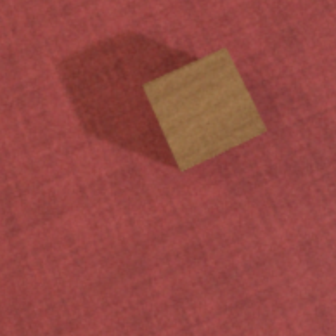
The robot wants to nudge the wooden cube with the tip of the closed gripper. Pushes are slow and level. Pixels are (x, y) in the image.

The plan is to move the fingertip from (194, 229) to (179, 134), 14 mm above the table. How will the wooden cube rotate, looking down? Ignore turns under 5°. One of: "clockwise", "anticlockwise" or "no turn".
clockwise
